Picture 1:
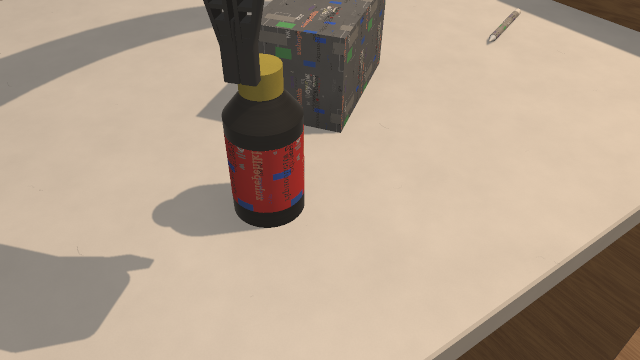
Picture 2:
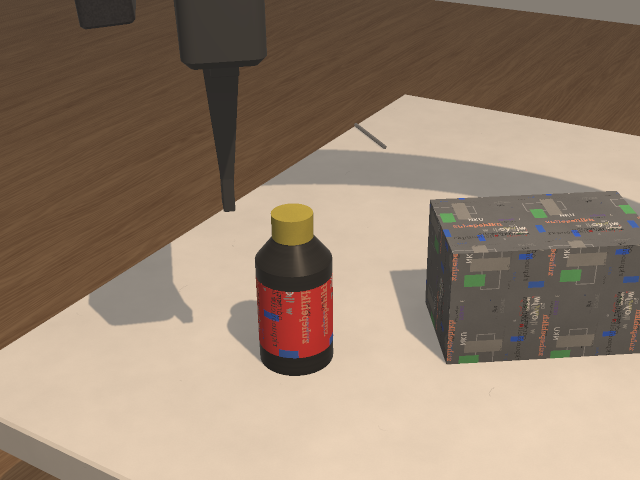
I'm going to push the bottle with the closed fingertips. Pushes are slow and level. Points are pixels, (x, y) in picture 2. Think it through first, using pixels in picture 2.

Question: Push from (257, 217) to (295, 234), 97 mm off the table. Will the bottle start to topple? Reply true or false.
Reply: Center of mass: (294, 297)
The push is 97 mm up, and the edge of the base is 26 mm past the center of mass.
Tipping takes table friction over about 0.3, and most tables have more.
Answer: true
